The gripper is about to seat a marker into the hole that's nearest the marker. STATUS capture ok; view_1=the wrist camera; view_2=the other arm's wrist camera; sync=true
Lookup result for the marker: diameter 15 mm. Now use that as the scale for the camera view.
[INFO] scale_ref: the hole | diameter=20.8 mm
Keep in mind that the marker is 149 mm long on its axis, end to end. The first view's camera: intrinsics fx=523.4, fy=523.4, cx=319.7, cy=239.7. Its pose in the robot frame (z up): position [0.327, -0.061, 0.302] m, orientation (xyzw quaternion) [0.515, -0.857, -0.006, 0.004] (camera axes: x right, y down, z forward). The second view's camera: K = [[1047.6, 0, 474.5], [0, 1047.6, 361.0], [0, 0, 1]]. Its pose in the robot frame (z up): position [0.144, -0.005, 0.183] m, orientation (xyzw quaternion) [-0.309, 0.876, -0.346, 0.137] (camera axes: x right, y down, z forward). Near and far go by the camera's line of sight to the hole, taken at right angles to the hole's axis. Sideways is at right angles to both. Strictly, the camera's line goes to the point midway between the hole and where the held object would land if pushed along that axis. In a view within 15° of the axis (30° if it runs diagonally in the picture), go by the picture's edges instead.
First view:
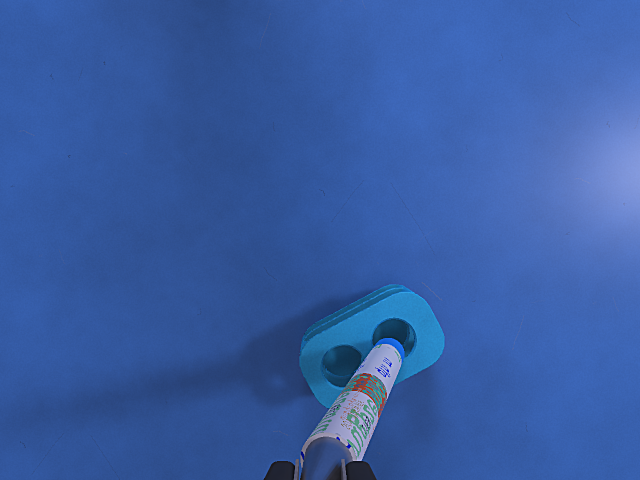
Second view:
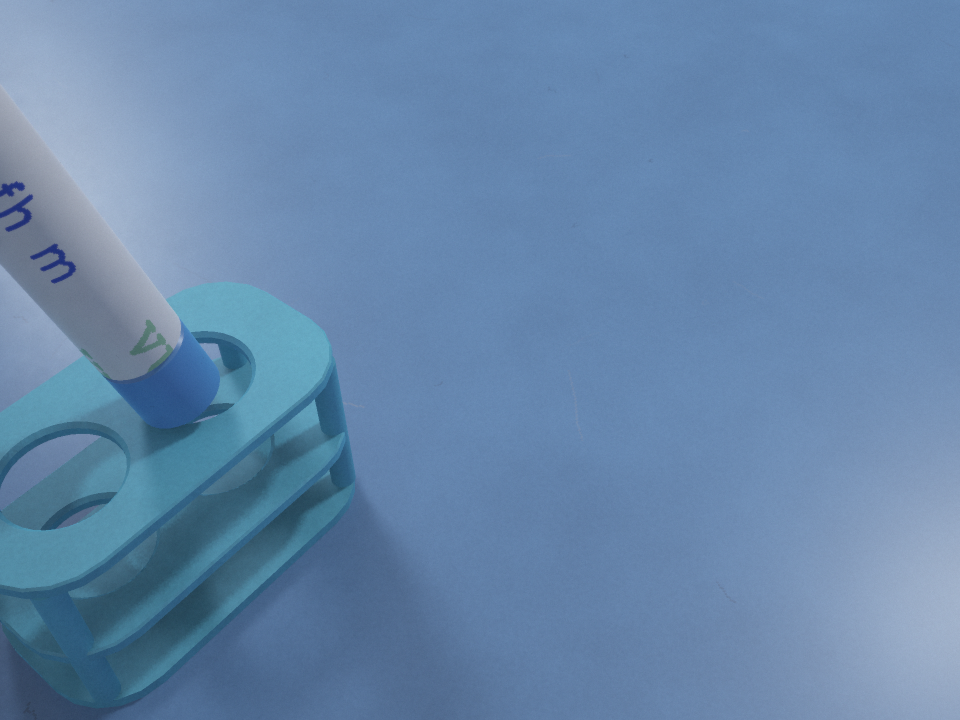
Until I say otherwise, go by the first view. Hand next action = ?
Tilt the marker's back end 15° right, pivoting on its leading end. Shift the marker 2.5 mm right and 5.5 mm up in the image. Then slide it straight in.
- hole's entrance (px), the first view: (393,340)
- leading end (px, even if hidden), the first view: (389,352)
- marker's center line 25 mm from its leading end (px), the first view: (381,365)
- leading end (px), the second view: (181,394)
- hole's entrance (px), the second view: (191,375)
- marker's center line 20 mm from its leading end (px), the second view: (121,322)
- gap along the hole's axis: 1.8 mm
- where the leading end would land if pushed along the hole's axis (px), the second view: (184,401)
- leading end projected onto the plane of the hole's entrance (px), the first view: (388,352)
